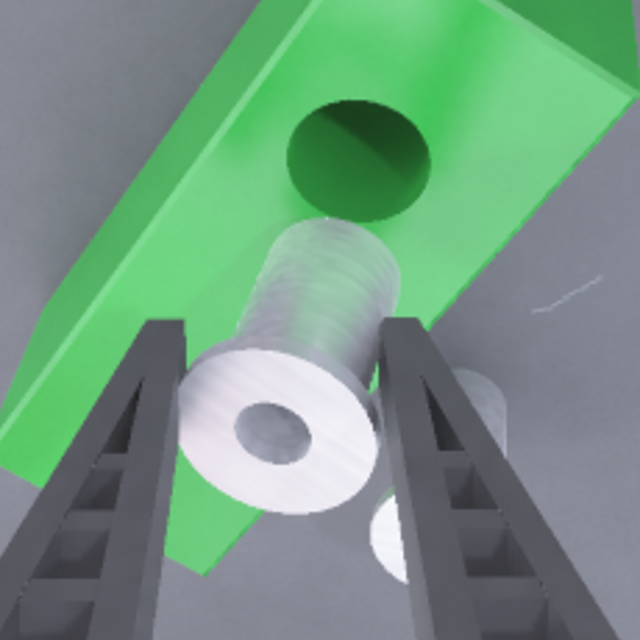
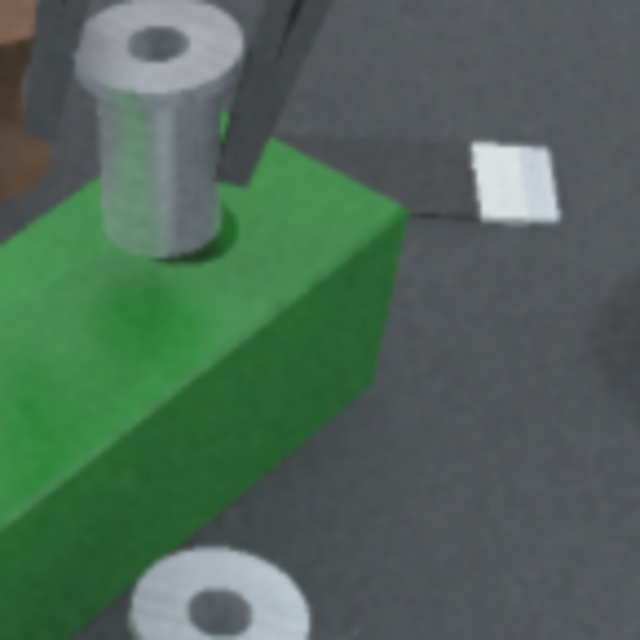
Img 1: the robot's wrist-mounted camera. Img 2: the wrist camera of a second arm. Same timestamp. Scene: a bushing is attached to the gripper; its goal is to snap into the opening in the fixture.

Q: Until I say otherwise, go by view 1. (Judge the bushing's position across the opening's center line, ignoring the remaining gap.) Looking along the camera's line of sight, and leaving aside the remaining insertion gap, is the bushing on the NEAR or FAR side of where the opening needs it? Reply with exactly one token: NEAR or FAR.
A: FAR

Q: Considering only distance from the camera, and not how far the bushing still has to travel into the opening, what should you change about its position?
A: Move it closer to the camera

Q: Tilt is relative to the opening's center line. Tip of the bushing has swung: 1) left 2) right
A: 2
